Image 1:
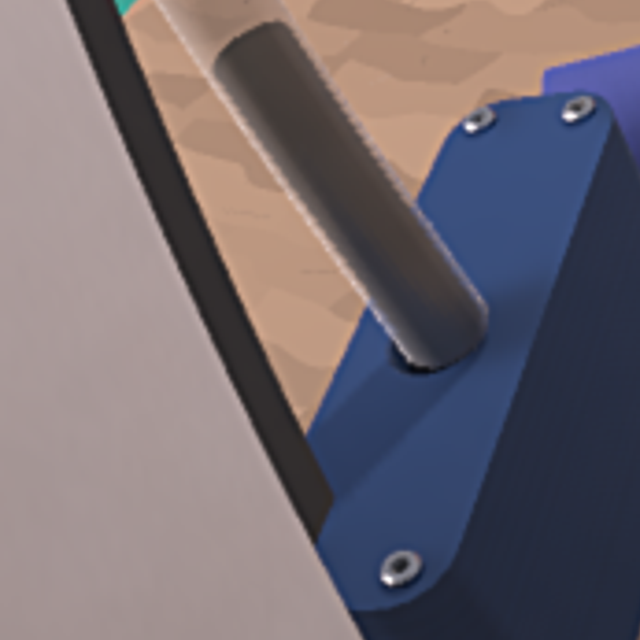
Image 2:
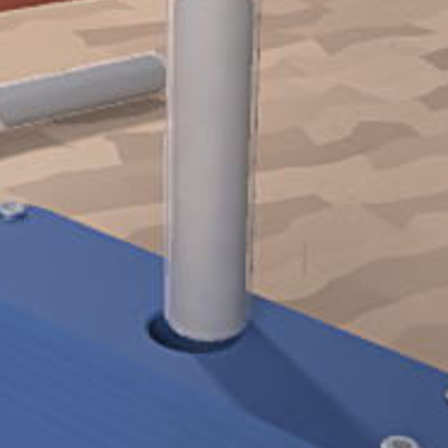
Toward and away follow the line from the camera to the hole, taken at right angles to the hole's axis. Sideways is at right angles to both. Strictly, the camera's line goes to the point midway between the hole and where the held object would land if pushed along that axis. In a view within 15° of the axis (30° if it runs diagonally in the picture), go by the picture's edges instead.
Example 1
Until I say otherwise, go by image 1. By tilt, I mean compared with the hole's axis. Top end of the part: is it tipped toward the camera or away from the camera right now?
away
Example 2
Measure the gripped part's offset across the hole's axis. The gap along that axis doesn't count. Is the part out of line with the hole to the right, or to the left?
right
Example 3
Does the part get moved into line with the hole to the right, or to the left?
left
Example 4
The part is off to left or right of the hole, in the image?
Right
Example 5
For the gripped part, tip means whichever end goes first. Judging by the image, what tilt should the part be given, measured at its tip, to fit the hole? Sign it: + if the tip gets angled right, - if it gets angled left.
-4°
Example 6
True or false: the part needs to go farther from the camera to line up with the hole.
True
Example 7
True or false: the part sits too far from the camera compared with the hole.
False
